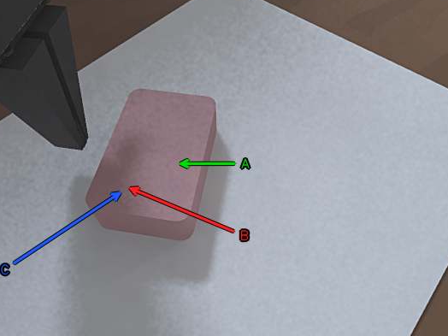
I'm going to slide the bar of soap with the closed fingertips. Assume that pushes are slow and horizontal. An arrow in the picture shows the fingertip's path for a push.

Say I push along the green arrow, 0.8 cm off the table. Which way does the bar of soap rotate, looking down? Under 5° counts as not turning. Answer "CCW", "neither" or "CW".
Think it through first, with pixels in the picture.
The push goes from [234, 163] to [180, 163].
In the picture, it goes mostly left.
The center of mass is at [159, 159]. Projected to the push's height, it's at [160, 163].
The push's line passes through the center of mass.
Pushing left, through the center of mass, slides it with almost no turn.
Answer: neither
